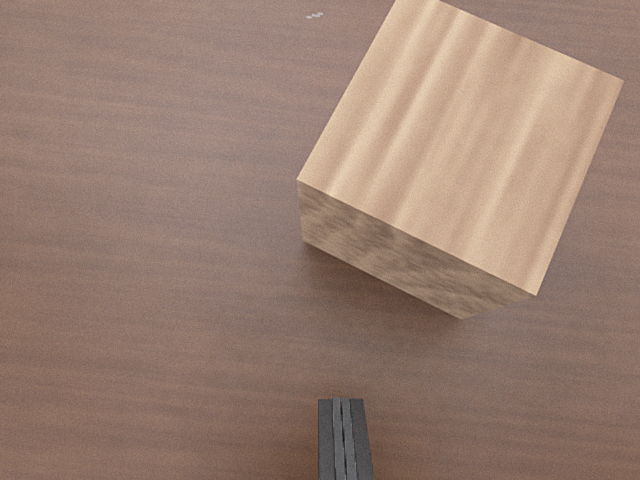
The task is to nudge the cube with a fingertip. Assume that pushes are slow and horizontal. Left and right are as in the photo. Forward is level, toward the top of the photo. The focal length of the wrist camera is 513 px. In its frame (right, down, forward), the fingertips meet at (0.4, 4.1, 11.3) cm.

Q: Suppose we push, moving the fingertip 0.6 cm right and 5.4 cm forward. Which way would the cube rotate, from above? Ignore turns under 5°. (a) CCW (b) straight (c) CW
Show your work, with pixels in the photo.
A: The push goes from (340, 424) to (363, 191).
In the photo, it goes mostly up.
The center of mass is at (436, 173). Projected to the push's height, it's at (424, 193).
The push's line passes left of the center of mass.
Pushing up, left of the center of mass, turns it clockwise.
Answer: c
